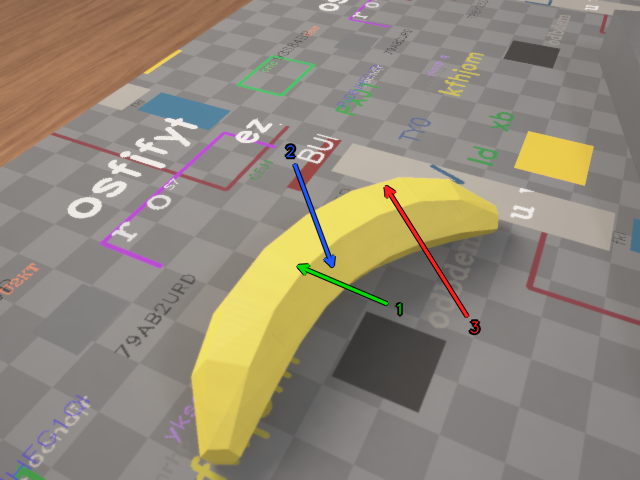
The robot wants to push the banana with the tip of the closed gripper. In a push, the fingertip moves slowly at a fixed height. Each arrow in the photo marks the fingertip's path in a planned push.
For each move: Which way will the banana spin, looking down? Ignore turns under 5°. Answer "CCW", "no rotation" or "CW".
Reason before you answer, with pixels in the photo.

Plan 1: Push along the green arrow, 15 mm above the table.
Center of mass: (336, 266)
Path: (386, 303) to (299, 266)
Looking along the push, its line passes 8 mm left of the center of mass.
Pushing on the left turns it clockwise.
Answer: CW
